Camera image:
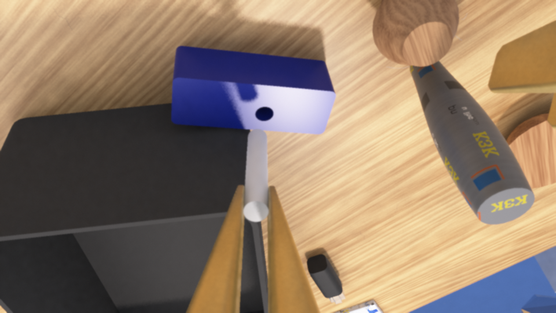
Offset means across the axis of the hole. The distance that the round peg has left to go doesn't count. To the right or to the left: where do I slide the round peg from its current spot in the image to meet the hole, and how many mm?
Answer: To the right, 4.2 mm

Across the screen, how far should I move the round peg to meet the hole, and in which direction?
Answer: 4.2 mm to the right

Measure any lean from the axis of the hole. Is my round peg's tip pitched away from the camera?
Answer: Yes.

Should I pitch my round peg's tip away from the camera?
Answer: No.

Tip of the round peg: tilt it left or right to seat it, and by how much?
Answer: Left by 3°
